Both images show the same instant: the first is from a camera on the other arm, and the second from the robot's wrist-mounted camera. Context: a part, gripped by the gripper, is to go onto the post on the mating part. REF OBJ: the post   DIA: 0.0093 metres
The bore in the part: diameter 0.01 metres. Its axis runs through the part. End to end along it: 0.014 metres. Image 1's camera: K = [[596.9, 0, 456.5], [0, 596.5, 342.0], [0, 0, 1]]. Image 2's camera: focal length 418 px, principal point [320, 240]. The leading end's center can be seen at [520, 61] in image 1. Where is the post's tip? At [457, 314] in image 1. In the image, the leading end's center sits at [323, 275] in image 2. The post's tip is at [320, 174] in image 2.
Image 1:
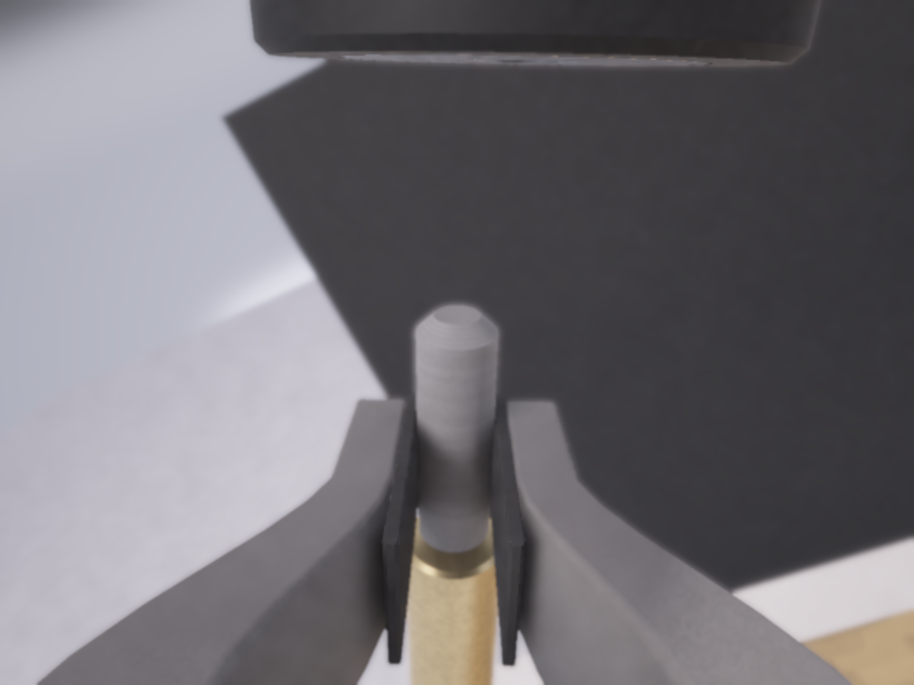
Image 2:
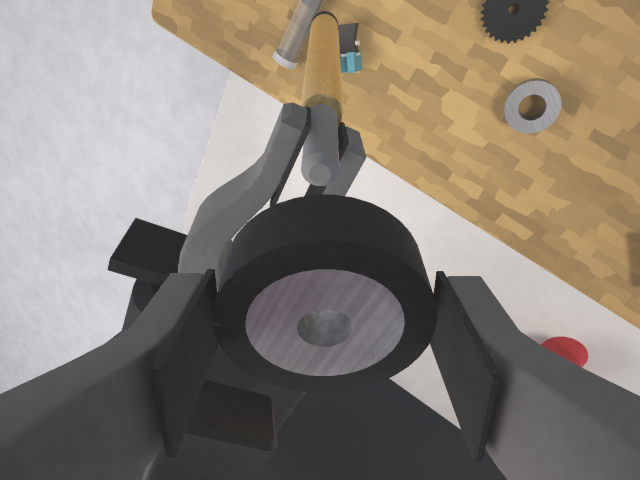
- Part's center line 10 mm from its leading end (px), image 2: [324, 311]
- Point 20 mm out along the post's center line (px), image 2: [318, 226]
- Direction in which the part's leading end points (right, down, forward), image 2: [-0.01, -0.61, 0.80]
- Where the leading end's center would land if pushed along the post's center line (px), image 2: [324, 204]
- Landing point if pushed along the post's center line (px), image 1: [504, 346]
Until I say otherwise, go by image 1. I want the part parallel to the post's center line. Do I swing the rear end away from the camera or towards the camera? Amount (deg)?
3° towards
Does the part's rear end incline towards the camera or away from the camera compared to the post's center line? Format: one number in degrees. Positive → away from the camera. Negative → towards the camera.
3
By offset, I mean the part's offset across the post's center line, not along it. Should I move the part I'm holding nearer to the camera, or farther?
I should move it farther.
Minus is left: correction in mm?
-5.0 mm
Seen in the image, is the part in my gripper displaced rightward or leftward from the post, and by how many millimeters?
Rightward, 5.0 mm
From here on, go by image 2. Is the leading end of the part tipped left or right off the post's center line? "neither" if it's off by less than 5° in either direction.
neither
